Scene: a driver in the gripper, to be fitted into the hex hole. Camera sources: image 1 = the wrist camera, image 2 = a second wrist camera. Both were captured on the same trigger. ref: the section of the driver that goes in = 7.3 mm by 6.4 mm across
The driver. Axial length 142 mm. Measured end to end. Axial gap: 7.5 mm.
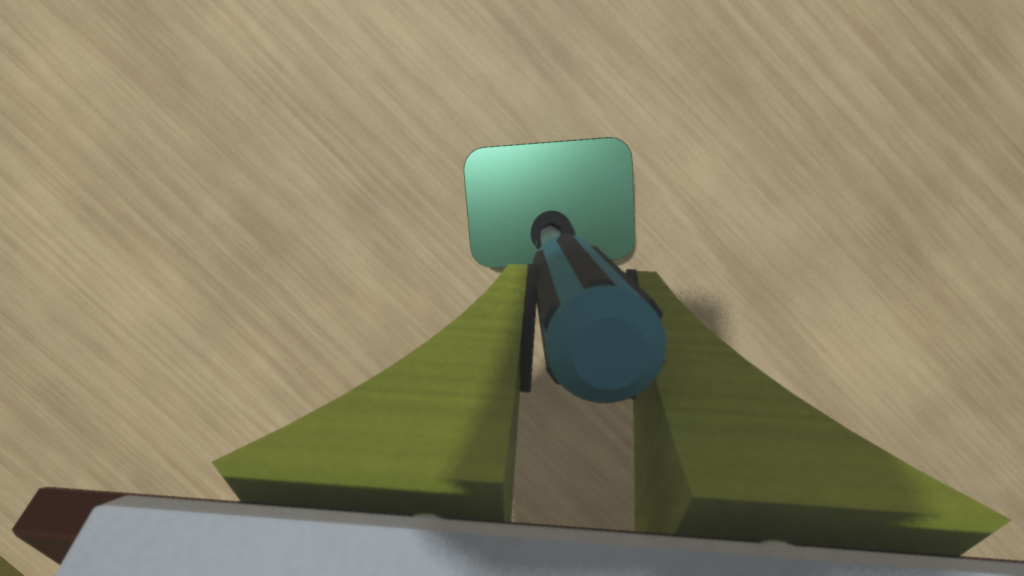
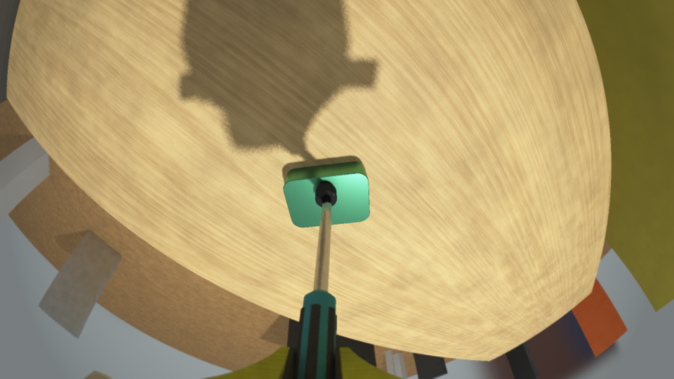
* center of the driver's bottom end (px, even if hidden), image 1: x=549, y=235
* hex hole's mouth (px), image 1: x=551, y=233
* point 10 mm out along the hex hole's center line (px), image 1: x=551, y=236
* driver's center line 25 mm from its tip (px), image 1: x=553, y=243
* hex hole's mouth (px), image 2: x=326, y=199
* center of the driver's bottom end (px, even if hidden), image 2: x=327, y=205
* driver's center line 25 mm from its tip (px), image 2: x=325, y=230
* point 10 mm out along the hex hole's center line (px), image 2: x=326, y=208
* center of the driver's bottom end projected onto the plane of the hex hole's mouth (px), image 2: x=327, y=199
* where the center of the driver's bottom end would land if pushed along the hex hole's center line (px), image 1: x=549, y=233
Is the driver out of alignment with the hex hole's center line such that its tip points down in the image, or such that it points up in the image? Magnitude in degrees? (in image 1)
0°
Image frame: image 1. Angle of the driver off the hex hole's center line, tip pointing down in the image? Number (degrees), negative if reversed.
0
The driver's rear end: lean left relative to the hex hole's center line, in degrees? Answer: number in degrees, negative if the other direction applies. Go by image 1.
-3
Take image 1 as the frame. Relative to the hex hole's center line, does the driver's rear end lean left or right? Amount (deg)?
3° right
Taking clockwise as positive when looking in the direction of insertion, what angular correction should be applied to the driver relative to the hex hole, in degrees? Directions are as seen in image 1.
-7°
